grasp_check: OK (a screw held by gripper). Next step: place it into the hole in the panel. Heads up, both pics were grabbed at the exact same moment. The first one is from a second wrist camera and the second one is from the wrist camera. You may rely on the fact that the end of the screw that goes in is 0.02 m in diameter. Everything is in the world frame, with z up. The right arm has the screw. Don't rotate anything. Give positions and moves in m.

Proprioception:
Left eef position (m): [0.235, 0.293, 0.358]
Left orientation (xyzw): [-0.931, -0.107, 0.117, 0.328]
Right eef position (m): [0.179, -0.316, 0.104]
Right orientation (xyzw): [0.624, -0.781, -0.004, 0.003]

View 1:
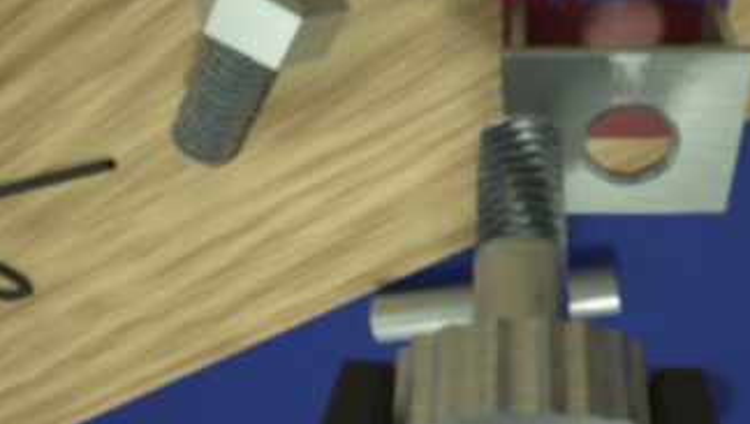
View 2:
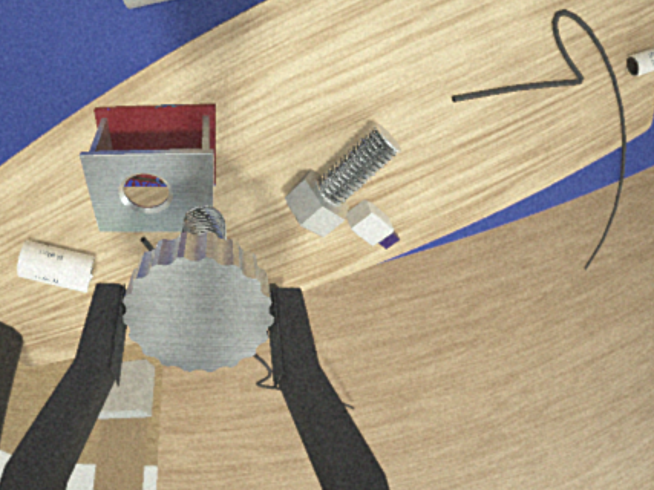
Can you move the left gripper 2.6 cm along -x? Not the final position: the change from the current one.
[-0.026, 0.000, 0.000]
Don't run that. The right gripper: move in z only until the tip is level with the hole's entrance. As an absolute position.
[0.179, -0.316, 0.094]
